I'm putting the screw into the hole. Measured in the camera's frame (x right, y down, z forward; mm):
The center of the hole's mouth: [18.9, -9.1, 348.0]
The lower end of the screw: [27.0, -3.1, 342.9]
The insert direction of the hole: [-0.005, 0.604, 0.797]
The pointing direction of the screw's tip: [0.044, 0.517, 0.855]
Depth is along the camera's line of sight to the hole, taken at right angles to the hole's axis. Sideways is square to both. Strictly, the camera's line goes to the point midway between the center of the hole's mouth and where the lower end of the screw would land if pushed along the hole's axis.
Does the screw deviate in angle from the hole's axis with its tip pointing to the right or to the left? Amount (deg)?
2 degrees right

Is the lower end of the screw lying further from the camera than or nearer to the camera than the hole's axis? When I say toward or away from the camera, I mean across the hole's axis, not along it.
nearer

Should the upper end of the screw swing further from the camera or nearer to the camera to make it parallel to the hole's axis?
further

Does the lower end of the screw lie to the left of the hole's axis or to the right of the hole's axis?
right
